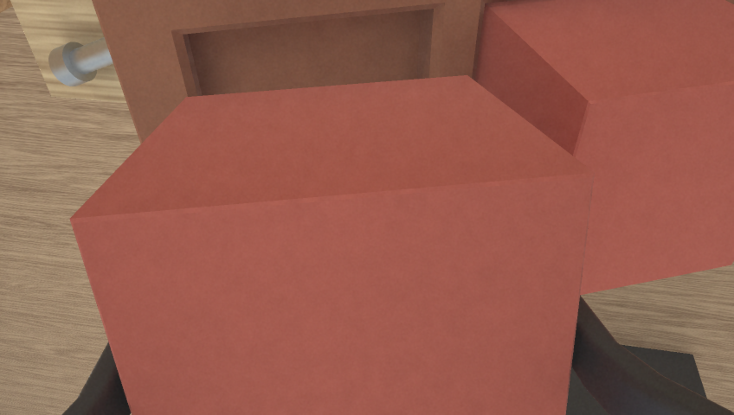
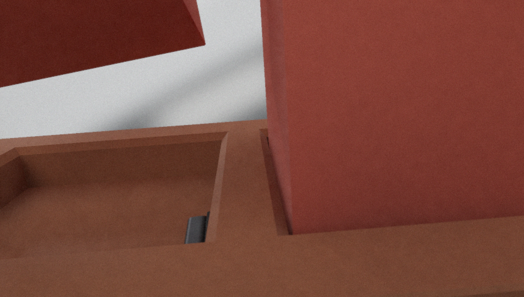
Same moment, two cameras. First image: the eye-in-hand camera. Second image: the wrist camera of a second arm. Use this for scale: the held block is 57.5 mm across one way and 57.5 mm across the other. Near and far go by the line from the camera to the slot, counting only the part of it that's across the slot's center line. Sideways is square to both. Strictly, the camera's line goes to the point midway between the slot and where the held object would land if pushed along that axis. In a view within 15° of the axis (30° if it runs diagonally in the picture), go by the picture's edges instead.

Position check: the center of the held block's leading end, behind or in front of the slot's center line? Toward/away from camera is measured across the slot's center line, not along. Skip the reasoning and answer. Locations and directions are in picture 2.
In front
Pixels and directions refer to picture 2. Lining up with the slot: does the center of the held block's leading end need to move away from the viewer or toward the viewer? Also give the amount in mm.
Away, 1.8 mm
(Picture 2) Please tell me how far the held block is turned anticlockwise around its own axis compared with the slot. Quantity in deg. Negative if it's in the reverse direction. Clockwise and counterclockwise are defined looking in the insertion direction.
+0.1
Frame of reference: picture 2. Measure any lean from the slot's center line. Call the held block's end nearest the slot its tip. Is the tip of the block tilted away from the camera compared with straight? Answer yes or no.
no
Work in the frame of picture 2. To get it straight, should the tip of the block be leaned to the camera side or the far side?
Lean it 18.2° to the far side.
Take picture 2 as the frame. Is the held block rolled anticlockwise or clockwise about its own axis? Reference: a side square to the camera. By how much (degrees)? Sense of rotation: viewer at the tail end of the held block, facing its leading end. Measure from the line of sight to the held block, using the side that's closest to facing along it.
Clockwise, 25.8 degrees
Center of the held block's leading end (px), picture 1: [339, 212]
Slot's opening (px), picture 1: [322, 132]
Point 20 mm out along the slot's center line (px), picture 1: [336, 177]
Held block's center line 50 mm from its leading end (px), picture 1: [352, 357]
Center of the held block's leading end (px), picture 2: [38, 39]
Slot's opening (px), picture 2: [81, 178]
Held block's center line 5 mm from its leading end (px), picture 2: [33, 13]
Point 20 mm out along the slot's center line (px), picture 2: [61, 87]
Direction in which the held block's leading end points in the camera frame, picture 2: [0.20, 0.98, 0.02]
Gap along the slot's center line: 29.7 mm
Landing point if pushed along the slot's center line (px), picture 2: [71, 183]
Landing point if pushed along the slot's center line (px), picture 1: [319, 140]
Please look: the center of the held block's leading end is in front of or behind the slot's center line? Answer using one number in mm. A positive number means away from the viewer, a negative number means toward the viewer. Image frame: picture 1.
+2.2
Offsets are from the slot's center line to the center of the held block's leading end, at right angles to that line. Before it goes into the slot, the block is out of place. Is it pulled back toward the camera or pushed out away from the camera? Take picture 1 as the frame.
Pushed out
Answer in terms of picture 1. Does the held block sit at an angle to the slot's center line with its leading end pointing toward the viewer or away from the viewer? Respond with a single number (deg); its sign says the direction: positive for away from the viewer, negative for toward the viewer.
+17.6
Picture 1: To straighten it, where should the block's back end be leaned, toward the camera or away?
It should be leaned away from the camera.
